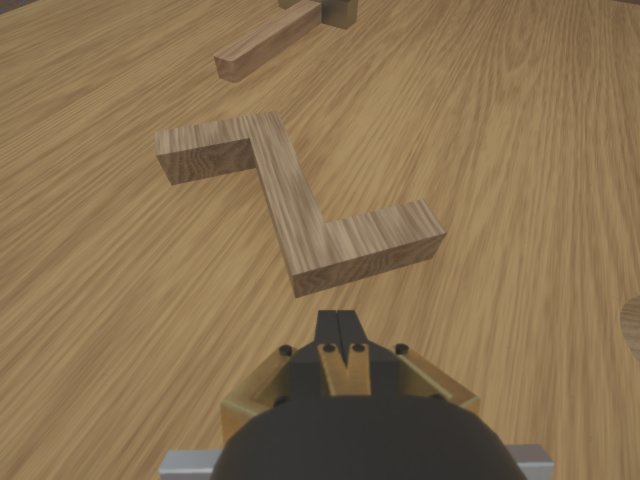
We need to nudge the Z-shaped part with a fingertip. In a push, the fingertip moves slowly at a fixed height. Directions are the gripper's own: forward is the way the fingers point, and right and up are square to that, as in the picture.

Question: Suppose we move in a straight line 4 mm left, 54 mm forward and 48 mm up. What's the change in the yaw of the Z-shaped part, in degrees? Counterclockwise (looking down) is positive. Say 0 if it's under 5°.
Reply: 8
